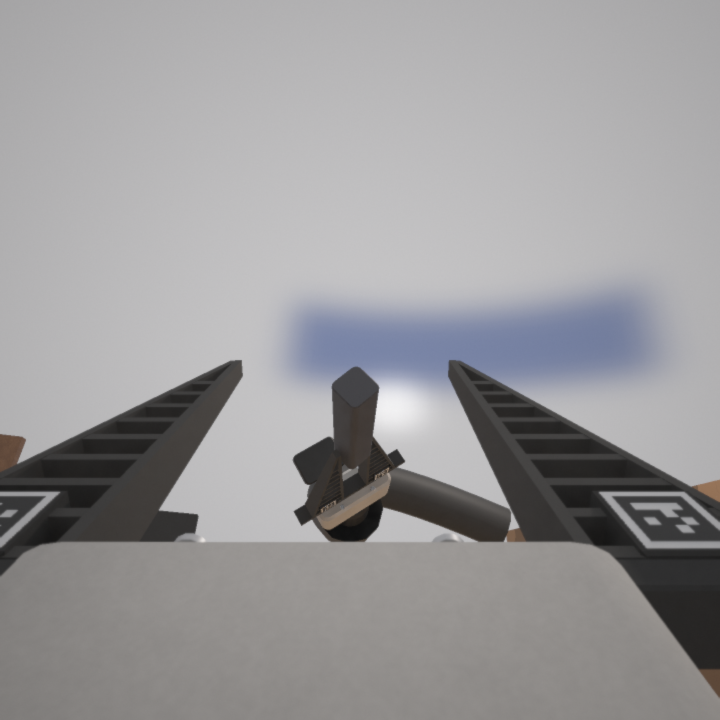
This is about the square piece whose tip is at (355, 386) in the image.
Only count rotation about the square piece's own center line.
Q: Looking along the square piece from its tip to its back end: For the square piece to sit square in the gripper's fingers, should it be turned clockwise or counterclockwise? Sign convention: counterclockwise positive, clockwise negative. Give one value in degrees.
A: -11
